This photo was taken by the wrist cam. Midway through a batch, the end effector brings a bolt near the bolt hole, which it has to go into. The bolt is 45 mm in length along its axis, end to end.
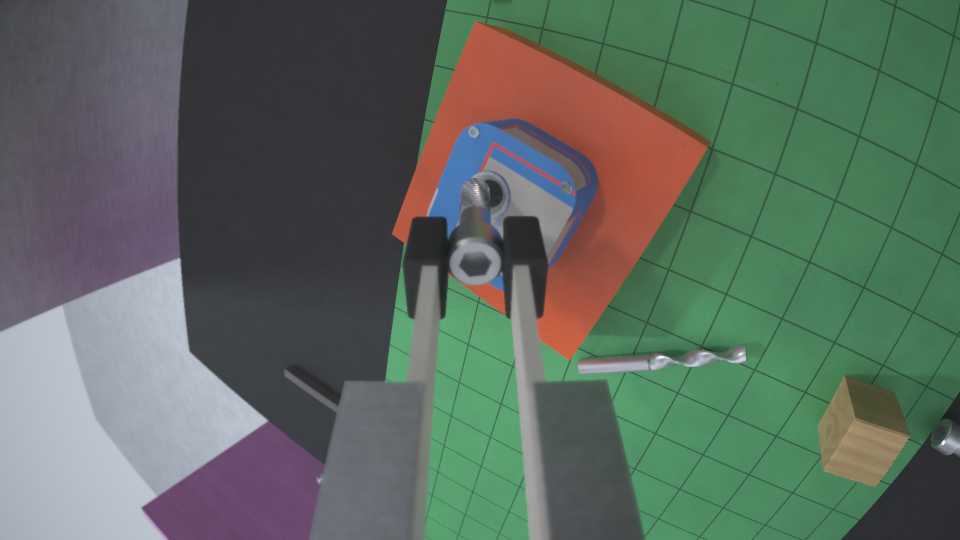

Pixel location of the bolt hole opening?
(487, 194)
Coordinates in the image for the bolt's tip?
(475, 190)
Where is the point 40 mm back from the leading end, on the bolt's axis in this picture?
(475, 253)
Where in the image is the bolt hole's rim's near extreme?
(499, 190)
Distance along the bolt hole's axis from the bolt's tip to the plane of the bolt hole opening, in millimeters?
8 mm
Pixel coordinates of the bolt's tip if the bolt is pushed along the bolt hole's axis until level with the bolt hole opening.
(486, 186)
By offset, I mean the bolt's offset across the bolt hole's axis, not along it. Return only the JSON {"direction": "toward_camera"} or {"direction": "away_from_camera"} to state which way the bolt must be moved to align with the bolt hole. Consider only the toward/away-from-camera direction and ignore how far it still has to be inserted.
{"direction": "away_from_camera"}
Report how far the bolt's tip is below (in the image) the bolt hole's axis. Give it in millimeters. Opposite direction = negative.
-3
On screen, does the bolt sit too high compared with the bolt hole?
Yes
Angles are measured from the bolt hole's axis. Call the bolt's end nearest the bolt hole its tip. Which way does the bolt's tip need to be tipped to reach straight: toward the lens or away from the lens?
Toward the lens, by 21°.
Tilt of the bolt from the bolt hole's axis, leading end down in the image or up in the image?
up
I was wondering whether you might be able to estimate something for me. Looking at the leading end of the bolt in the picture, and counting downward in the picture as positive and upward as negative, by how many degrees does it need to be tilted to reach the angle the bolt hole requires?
+24°
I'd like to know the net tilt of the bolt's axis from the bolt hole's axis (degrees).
32 degrees
